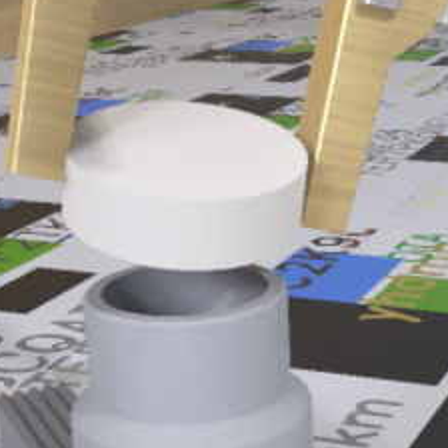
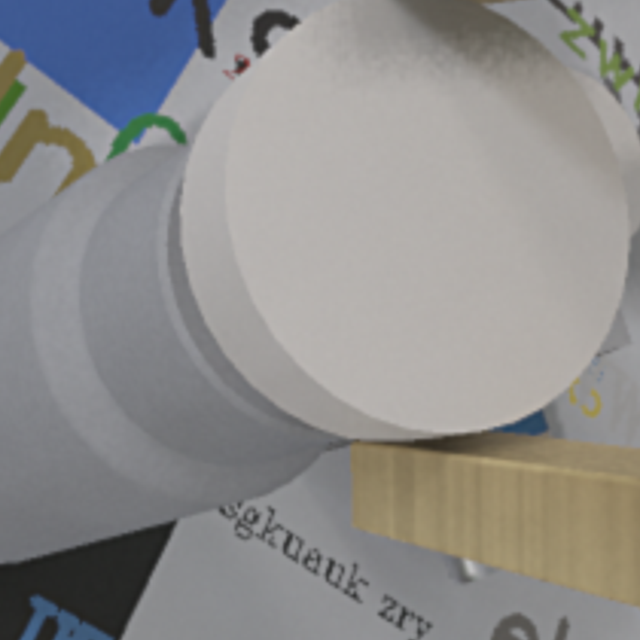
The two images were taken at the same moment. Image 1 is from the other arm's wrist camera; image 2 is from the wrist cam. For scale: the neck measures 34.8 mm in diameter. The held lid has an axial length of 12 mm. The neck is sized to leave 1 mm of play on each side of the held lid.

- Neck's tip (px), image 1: [185, 287]
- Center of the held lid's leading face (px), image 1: [182, 214]
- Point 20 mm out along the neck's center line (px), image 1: [178, 173]
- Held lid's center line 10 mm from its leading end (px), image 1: [186, 159]
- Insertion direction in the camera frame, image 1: [0.02, 0.96, 0.29]
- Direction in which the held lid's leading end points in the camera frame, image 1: [-0.12, 0.88, 0.46]
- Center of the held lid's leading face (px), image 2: [383, 232]
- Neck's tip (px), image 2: [313, 268]
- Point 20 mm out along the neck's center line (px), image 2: [436, 211]
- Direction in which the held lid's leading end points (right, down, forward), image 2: [-0.48, 0.19, 0.85]
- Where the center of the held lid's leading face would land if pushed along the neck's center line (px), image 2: [304, 269]
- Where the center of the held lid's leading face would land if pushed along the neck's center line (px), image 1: [186, 289]
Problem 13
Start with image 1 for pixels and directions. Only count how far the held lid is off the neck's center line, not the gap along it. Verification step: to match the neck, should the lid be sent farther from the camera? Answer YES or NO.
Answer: YES
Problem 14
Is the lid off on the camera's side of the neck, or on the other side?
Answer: the camera's side
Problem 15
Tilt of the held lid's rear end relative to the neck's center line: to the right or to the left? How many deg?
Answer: Right, 7°
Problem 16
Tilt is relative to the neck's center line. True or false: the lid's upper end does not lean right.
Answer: false
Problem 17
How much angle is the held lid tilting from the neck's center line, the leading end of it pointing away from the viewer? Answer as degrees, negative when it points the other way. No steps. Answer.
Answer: 12
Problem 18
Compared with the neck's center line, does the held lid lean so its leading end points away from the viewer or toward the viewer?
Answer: Away
